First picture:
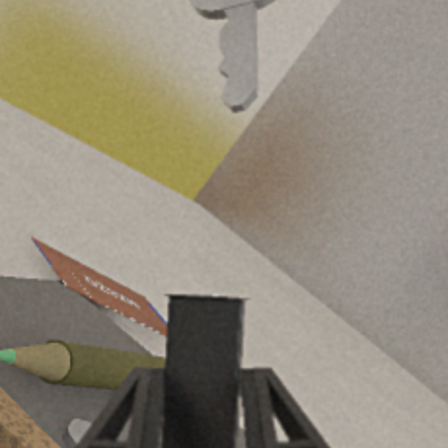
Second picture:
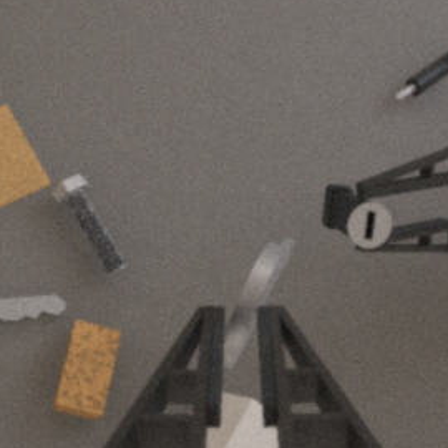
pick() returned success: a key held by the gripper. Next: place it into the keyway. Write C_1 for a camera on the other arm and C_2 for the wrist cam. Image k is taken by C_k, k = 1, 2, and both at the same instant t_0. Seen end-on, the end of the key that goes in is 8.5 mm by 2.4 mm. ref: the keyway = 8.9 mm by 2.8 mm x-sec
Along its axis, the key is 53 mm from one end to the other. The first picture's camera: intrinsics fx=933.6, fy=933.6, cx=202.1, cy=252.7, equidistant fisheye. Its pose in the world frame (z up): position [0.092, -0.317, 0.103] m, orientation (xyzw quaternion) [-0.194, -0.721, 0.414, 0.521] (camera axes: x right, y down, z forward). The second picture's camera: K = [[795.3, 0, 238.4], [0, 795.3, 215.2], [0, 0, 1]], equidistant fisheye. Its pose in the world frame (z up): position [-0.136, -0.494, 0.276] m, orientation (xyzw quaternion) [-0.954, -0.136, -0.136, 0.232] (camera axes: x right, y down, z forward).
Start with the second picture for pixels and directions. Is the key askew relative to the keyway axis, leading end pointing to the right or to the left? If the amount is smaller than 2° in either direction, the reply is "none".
right
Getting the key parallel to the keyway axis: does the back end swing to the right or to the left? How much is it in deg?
24° right
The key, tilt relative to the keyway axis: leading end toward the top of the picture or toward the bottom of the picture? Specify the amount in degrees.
2° up
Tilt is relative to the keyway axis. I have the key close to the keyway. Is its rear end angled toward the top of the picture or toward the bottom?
Bottom
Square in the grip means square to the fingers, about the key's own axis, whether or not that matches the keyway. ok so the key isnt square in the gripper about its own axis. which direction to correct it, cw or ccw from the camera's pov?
ccw
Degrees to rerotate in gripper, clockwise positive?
-22°
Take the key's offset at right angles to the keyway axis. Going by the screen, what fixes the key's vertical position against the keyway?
Bring it lower
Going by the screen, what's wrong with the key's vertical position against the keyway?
It's high
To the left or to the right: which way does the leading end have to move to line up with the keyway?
right
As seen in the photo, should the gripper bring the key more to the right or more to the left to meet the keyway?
It should bring it more to the right.
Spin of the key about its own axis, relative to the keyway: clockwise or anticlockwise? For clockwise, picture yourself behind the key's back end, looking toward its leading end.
clockwise
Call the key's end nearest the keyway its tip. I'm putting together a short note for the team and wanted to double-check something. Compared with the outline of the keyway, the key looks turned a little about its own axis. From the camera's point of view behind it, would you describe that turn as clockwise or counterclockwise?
Clockwise
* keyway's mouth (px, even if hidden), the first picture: [207, 297]
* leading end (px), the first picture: [237, 108]
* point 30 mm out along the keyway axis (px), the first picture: [215, 120]
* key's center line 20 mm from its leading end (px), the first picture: [237, 38]
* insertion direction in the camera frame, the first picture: [-0.05, 0.99, -0.10]
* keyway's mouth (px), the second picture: [370, 225]
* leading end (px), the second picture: [286, 251]
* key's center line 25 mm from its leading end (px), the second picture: [266, 281]
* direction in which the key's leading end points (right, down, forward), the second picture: [0.22, -0.21, 0.95]
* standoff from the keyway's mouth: 41.9 mm
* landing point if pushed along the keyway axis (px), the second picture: [251, 219]
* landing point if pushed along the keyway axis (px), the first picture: [228, 308]
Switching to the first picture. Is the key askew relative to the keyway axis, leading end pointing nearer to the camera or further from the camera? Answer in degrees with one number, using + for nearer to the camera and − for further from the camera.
24
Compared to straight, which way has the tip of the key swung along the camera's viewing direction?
Toward the camera
